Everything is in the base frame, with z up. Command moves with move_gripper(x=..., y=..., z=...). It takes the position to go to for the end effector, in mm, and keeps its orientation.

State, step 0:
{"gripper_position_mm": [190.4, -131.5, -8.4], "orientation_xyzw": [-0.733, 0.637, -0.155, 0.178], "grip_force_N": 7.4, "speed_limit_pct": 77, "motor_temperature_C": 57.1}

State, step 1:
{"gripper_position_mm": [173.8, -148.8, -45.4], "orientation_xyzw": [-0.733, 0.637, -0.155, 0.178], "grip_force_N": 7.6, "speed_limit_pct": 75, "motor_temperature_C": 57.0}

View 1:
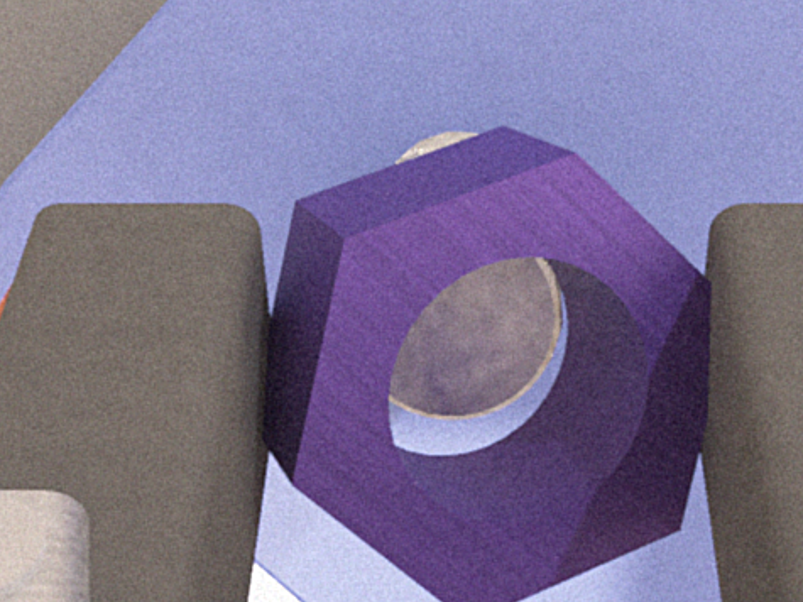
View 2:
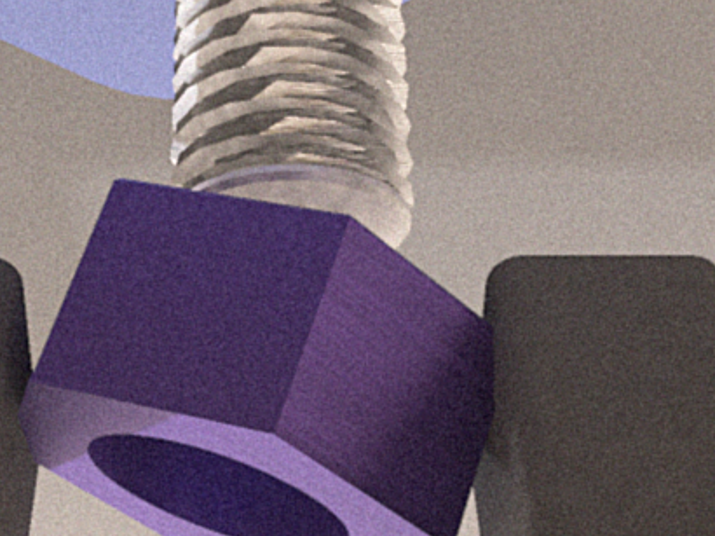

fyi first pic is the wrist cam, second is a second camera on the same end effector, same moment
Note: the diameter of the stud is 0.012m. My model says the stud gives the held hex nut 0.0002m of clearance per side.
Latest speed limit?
75%
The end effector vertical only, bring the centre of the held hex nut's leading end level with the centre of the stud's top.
move_gripper(x=173.8, y=-148.8, z=-48.9)
